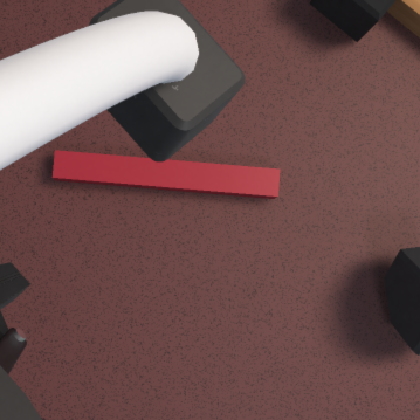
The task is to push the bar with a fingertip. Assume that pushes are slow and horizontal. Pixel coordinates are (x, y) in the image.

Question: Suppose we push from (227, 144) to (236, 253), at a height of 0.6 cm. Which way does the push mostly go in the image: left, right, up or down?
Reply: down

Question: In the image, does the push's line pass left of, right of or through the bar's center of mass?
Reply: Right of it

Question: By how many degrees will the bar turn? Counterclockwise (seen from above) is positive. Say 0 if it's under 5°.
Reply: -39
